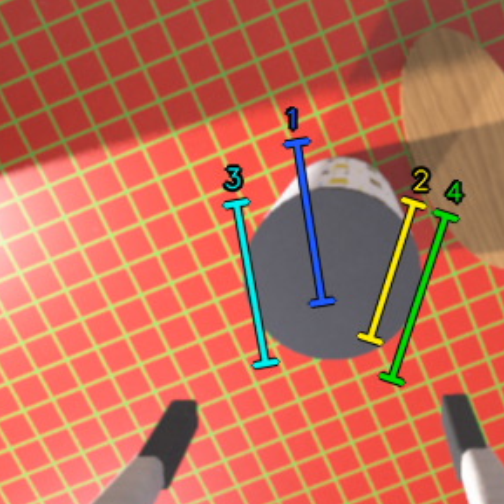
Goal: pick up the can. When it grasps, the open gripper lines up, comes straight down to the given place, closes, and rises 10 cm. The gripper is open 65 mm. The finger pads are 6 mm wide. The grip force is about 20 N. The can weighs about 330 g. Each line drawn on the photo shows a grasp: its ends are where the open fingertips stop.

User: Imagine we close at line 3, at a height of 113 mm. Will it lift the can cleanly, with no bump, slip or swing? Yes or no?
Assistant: No
